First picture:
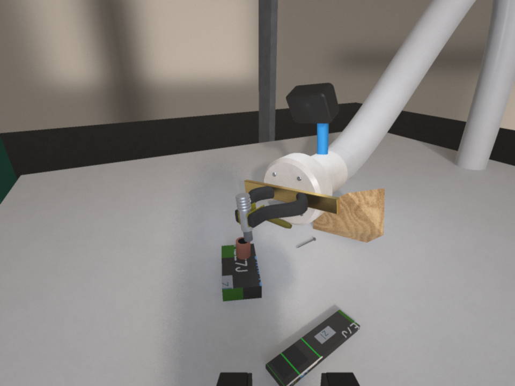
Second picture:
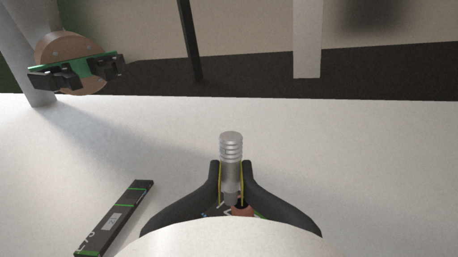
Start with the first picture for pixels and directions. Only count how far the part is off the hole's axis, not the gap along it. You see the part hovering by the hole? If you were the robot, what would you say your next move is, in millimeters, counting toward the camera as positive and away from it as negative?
-3.7 mm
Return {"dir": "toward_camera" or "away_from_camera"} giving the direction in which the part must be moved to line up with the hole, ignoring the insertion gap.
{"dir": "away_from_camera"}
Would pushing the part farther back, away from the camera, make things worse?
No
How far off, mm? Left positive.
-5.7 mm
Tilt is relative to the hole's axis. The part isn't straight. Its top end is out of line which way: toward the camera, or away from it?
away
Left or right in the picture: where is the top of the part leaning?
Left
